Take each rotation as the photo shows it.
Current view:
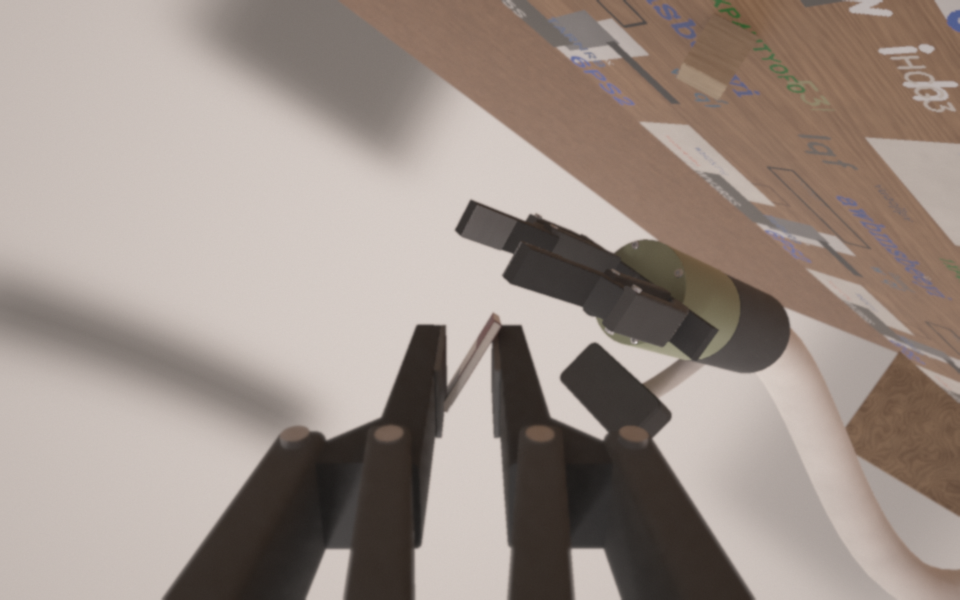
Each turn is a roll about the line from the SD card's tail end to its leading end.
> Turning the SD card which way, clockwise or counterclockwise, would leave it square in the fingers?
counterclockwise
